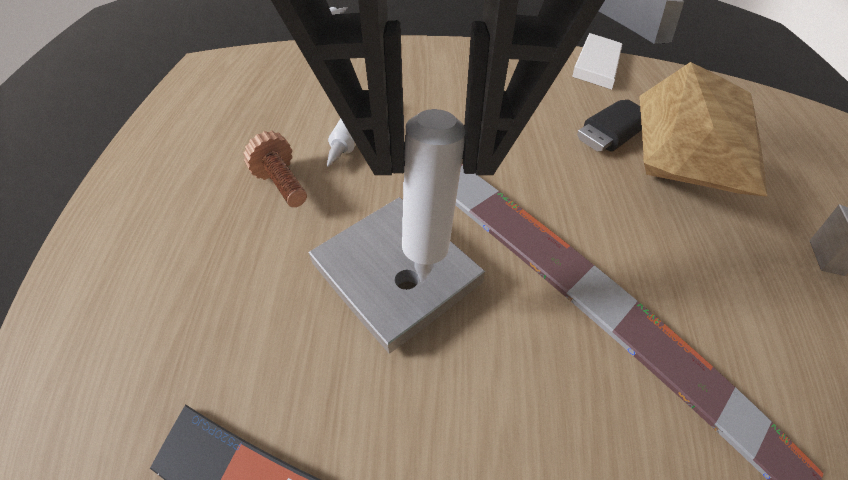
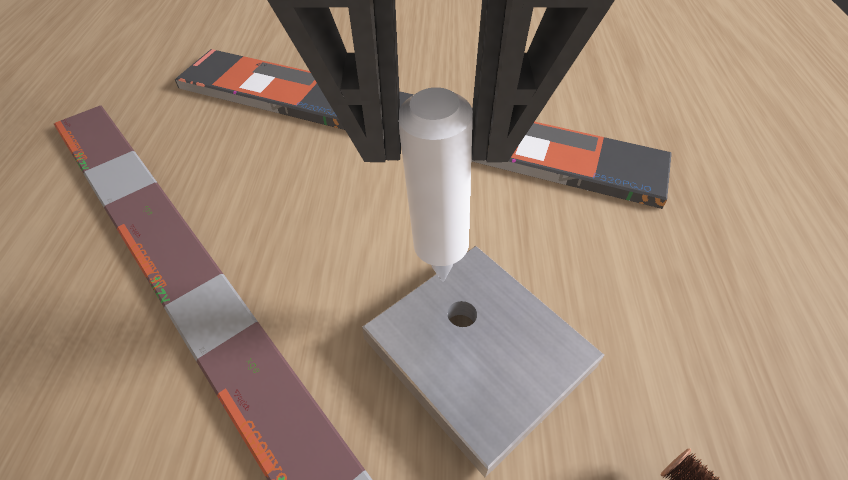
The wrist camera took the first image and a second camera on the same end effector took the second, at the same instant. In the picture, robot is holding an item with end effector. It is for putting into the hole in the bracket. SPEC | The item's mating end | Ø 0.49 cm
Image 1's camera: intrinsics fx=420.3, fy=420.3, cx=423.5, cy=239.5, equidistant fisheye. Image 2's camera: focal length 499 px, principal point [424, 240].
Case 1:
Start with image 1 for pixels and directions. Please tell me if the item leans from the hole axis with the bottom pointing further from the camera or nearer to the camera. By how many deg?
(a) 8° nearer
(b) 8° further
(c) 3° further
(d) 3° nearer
d

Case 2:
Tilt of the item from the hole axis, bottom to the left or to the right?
left

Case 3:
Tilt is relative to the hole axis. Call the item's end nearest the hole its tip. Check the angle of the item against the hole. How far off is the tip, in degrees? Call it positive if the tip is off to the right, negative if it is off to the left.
-3°

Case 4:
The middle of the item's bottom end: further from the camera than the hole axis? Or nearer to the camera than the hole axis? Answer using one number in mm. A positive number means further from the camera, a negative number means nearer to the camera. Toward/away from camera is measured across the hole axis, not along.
-5.4

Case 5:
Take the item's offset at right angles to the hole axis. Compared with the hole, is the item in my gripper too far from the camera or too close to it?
It's too close to the camera.

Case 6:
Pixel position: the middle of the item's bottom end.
[422, 282]

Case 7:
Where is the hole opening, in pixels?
[406, 279]

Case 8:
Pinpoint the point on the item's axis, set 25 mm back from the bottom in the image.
[428, 216]

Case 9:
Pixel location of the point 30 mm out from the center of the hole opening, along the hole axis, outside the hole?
[402, 208]

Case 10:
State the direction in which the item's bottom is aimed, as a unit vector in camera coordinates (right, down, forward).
[-0.06, 0.67, 0.74]

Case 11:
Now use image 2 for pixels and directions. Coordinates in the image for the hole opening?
[462, 313]

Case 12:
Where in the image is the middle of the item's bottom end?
[442, 280]

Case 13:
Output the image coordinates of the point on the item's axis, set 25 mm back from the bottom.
[439, 212]

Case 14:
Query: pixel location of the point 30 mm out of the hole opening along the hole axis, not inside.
[471, 232]

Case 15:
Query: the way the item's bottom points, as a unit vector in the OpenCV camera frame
[0.06, 0.59, 0.81]

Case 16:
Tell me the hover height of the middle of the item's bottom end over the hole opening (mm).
6.4

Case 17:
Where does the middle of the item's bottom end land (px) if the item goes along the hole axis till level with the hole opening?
[442, 295]

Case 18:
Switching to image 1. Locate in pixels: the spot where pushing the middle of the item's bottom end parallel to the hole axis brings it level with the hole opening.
[422, 294]

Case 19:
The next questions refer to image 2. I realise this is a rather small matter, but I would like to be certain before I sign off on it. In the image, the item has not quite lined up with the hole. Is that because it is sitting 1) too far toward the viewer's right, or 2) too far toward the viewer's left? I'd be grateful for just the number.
2

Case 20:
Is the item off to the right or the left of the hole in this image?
The left
